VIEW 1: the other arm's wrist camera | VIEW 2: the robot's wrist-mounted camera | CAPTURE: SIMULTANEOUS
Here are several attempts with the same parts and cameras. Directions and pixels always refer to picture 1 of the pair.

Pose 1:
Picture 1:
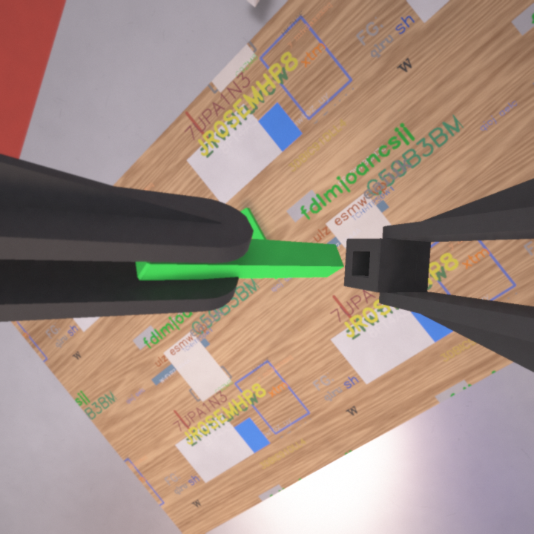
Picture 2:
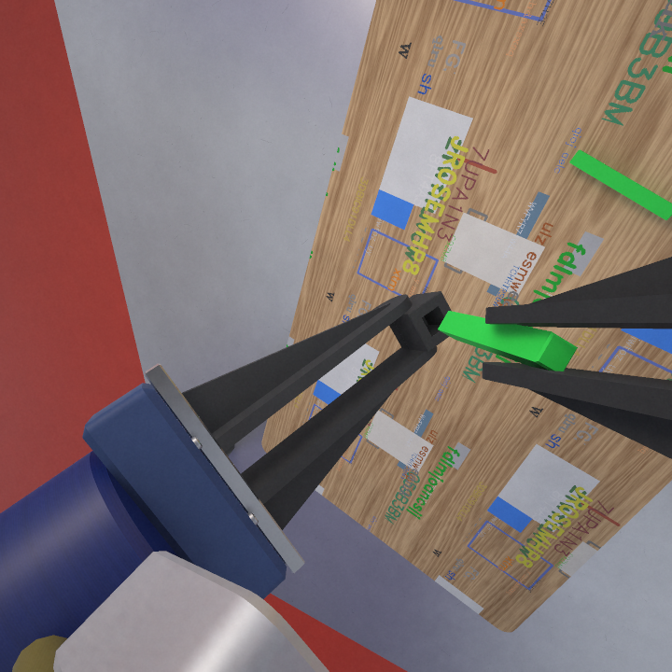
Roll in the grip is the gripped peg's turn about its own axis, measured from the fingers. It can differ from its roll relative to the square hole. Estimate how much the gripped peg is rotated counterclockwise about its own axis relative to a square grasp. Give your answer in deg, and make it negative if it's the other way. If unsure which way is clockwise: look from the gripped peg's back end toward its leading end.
-25
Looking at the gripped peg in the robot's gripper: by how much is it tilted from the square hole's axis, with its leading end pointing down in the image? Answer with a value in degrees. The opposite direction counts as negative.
0
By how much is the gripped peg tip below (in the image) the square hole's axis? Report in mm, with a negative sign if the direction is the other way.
-0.6
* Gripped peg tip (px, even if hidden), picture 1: (332, 261)
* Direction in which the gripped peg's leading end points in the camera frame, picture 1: [0.80, 0.01, 0.60]

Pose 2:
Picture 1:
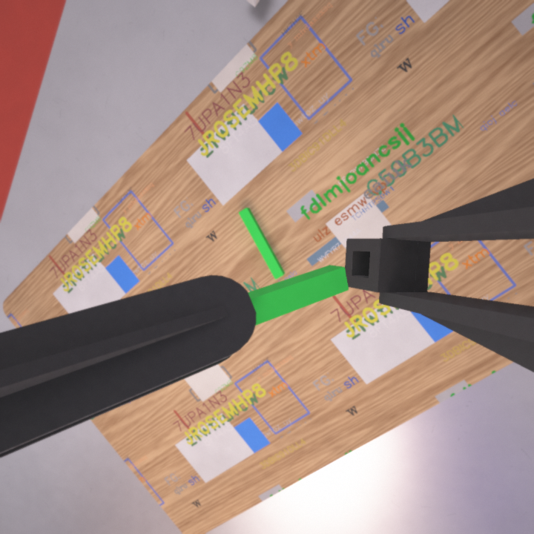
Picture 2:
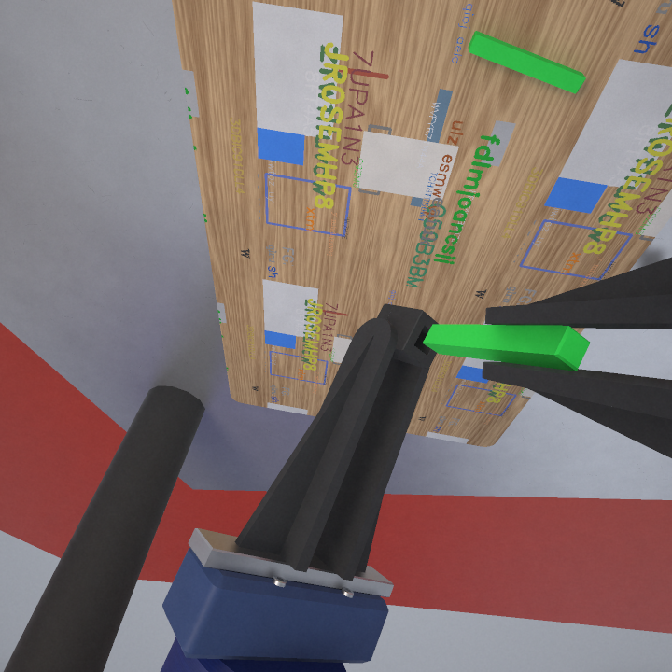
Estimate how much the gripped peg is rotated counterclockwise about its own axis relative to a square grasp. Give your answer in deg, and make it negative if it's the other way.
-28
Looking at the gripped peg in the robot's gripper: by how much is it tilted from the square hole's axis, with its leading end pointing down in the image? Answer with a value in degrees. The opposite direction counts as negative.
-17
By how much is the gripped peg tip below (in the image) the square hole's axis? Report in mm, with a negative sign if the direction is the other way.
4.7
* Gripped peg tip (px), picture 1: (340, 276)
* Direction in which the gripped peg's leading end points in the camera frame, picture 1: [0.88, -0.27, 0.39]

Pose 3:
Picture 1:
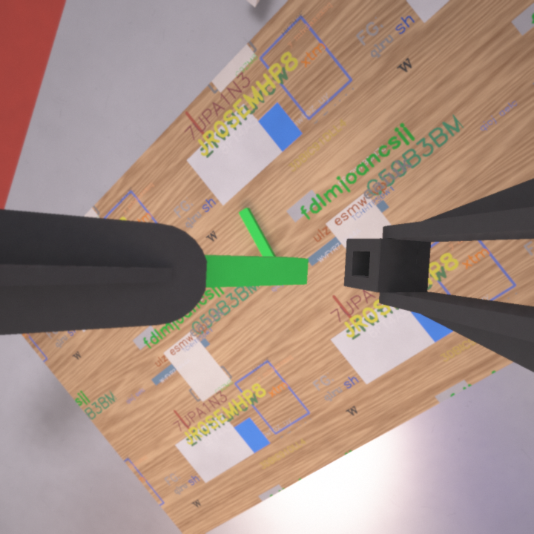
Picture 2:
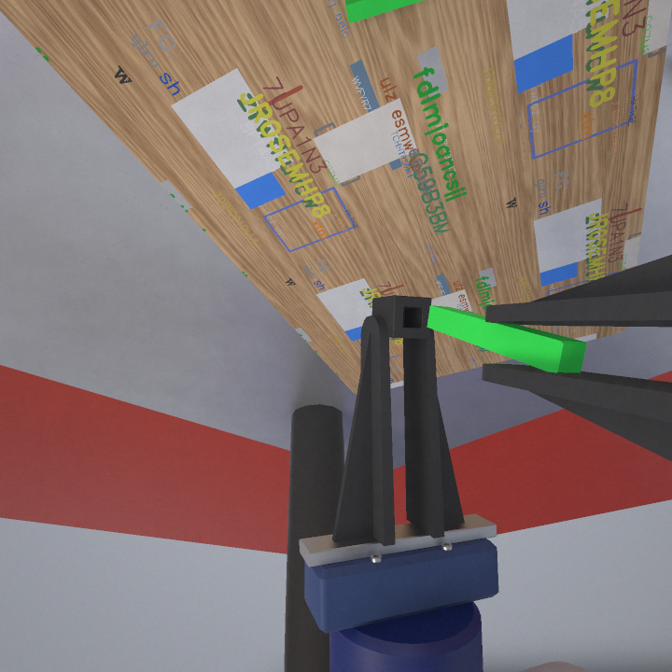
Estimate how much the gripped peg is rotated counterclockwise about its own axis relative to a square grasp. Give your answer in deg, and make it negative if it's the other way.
0
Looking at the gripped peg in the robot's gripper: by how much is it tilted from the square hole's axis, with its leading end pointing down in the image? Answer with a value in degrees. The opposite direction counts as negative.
-1
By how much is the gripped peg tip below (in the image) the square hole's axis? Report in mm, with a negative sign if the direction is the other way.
2.8
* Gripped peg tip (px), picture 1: (300, 270)
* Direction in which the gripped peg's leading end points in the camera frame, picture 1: [0.82, 0.00, 0.57]

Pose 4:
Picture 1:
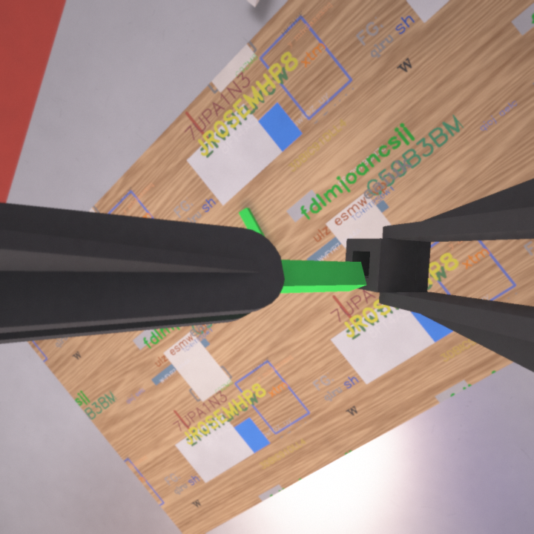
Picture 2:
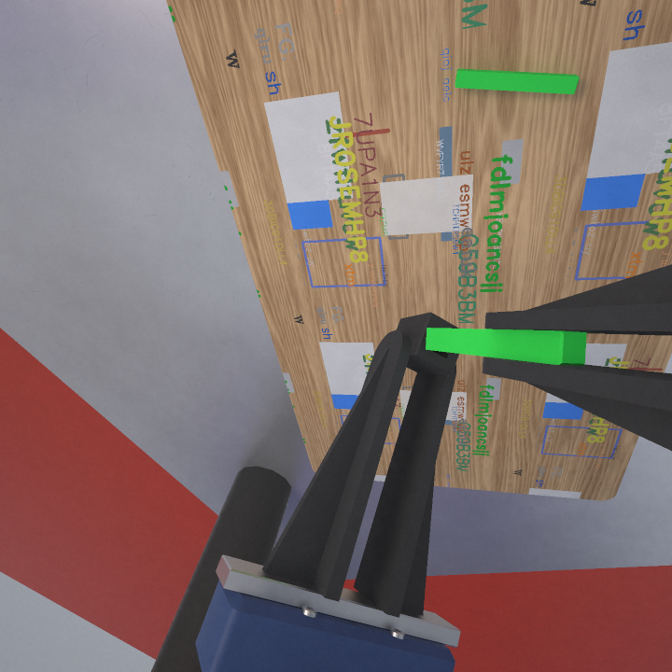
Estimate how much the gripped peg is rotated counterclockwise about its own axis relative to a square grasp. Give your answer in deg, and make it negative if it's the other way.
0
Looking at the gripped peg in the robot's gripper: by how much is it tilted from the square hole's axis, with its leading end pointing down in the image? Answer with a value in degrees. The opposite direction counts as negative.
0
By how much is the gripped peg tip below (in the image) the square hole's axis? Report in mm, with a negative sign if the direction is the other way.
4.6
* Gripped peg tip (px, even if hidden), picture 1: (356, 276)
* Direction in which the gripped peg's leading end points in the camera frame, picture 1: [0.85, 0.01, 0.52]

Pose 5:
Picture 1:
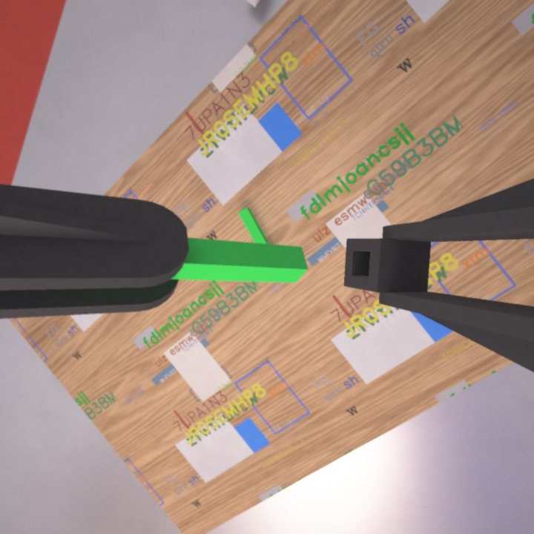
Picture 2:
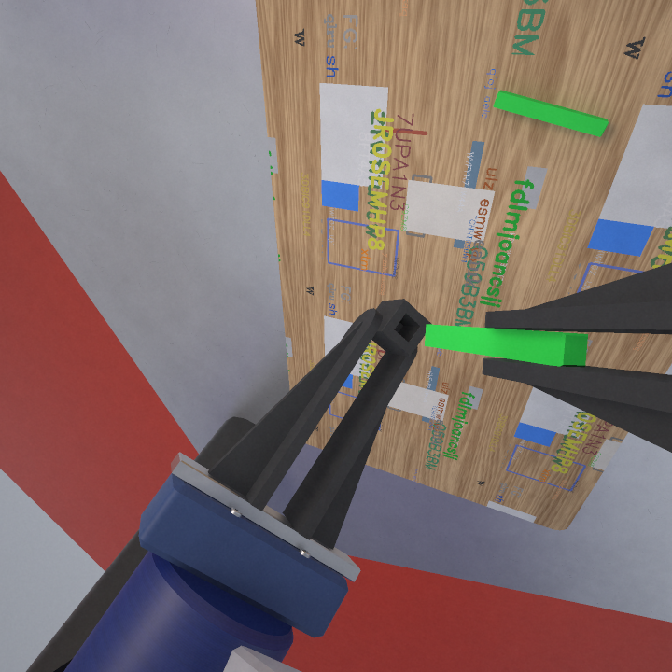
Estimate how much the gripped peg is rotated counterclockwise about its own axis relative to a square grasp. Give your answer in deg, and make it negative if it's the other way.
0
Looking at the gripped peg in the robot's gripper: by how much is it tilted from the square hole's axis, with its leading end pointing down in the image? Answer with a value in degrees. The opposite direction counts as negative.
1
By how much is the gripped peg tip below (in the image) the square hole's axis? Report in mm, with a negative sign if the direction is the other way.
1.0
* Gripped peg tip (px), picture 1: (299, 265)
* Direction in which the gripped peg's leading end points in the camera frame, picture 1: [0.90, 0.04, 0.43]
